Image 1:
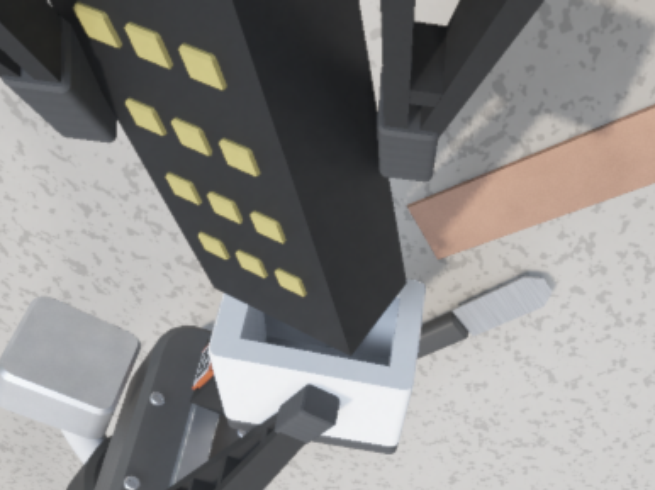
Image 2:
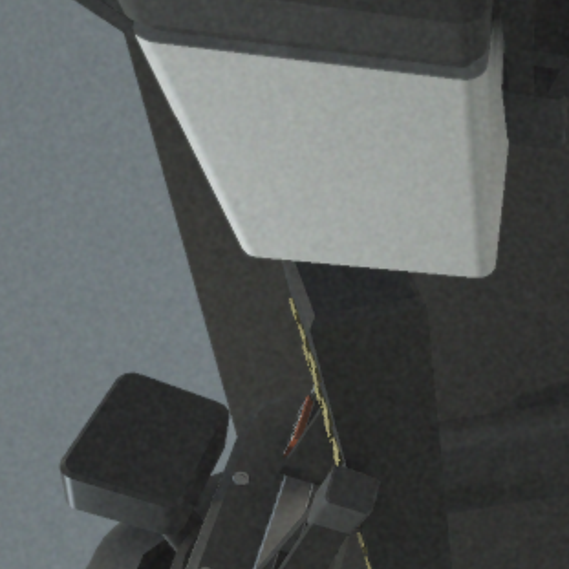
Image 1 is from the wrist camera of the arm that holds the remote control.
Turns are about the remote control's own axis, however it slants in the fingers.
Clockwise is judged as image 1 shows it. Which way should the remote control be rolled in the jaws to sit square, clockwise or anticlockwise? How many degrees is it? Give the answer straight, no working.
Anticlockwise, 29 deg

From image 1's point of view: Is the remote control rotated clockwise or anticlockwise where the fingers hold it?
Clockwise
